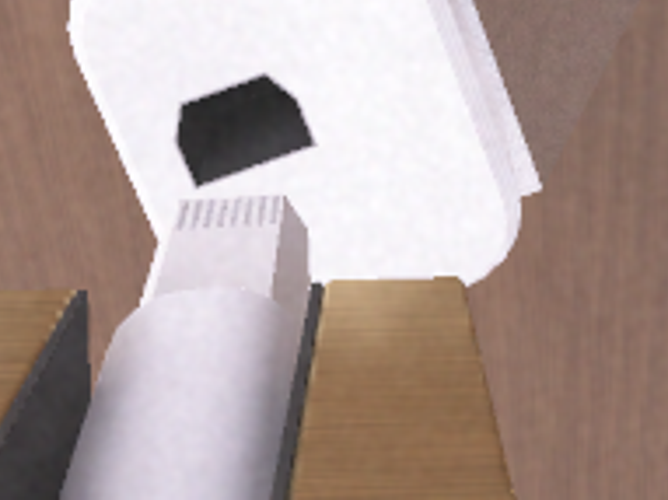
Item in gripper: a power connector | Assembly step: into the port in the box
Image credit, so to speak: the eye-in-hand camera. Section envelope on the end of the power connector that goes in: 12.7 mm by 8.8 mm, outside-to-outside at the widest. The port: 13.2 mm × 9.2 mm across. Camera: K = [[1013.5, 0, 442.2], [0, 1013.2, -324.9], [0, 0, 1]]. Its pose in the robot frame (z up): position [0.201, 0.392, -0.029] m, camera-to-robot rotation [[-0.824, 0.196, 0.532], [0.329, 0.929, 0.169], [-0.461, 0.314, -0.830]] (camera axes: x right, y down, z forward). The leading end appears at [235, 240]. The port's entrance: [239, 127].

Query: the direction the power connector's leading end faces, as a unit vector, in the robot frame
[0.55, 0.00, -0.84]
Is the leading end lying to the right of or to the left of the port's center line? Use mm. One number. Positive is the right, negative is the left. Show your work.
Leading end at [235, 240], port at [239, 127]
Gap along the axis ≈ 17.6 mm
Pushed straight in, it lands at [258, 121]
Its miss has a component of 17.7 px to the right
Scale that way ≈ 9.66 px/mm
Offset = 17.7 / 9.66 = 1.8 mm
So: +1.8
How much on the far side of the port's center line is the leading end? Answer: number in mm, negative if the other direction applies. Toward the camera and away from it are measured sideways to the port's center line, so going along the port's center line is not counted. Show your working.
Leading end at [235, 240], port at [239, 127]
Gap along the axis ≈ 17.6 mm
Pushed straight in, it lands at [258, 121]
Its miss has a component of 9.6 px nearer to the camera
Scale that way ≈ 8.87 px/mm
Offset = 9.6 / 8.87 = 1.1 mm
So: -1.1
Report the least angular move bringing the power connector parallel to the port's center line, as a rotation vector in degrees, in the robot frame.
[0, 0, 0]
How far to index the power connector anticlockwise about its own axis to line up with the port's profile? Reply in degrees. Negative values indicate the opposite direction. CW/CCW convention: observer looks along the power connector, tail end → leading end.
+18
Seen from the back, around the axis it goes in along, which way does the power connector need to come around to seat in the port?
Counterclockwise
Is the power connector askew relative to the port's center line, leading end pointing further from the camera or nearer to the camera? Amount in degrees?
0 degrees
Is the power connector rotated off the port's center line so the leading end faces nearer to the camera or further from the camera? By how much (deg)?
0 degrees
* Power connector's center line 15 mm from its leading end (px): [206, 387]
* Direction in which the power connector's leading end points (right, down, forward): [-0.06, -0.16, 0.99]
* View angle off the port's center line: 33 degrees
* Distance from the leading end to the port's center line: 2.1 mm
